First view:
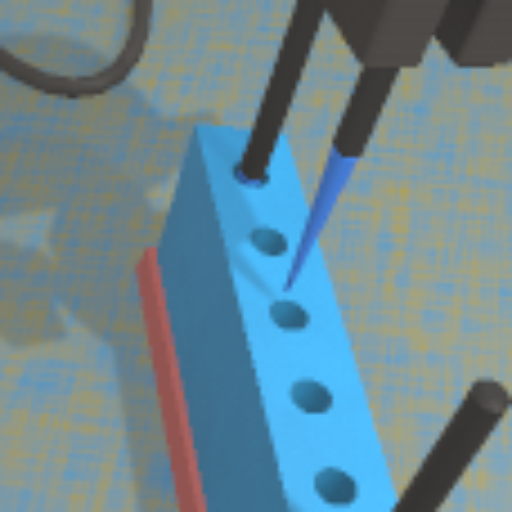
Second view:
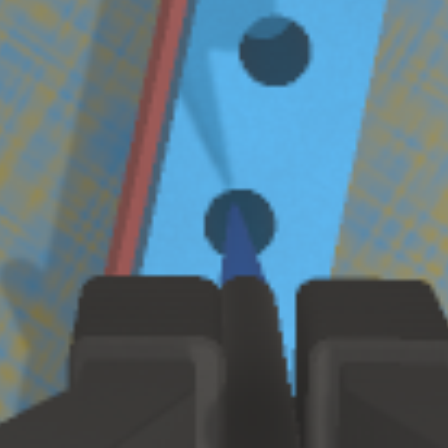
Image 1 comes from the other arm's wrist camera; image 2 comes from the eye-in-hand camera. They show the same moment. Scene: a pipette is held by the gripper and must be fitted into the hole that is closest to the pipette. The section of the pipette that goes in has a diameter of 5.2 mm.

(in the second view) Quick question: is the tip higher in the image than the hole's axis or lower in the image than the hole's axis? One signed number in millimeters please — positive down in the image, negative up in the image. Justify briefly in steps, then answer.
Tip at [234, 208], hole at [239, 224]
Gap along the axis ≈ 4.1 mm
Pushed straight in, it lands at [233, 199]
Its miss has a component of 24.5 px up in the image
Scale that way ≈ 8.69 px/mm
Offset = 24.5 / 8.69 = 2.8 mm
=> -2.8

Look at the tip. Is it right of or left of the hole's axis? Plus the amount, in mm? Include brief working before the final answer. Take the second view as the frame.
Tip at [234, 208], hole at [239, 224]
Gap along the axis ≈ 4.1 mm
Pushed straight in, it lands at [233, 199]
Its miss has a component of 6.4 px left
Scale that way ≈ 8.77 px/mm
Offset = 6.4 / 8.77 = 0.7 mm
=> left, 0.7 mm

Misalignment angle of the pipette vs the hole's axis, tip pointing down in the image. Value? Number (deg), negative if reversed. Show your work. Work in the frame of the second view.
Tip at [234, 208]
50 mm back along its center line: [250, 353]
If it were straight, that would be at [250, 353]
The difference has a component of 0.0 px down in the image
At about 11.67 px/mm, that's 0.0 / 11.67 = 0.0 mm
Its tail end leans asin(0.0 / 50) = 0° that way
=> 0

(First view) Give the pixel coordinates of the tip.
[286, 290]

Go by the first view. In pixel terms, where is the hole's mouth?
[289, 315]

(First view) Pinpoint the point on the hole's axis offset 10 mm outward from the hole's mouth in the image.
[304, 280]

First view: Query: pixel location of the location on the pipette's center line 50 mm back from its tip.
[374, 83]

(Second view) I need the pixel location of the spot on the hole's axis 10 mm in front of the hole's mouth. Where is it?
[242, 247]

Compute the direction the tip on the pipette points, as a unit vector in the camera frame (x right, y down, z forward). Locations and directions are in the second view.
[0.00, 0.00, 1.00]

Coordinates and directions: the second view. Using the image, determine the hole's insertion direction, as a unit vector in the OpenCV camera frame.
[0.00, 0.00, 1.00]

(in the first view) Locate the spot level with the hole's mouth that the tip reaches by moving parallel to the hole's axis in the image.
[280, 305]

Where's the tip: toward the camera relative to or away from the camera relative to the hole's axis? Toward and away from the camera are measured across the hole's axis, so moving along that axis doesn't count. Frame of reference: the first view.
away

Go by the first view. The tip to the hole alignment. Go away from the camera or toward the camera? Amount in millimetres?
toward, 1.7 mm
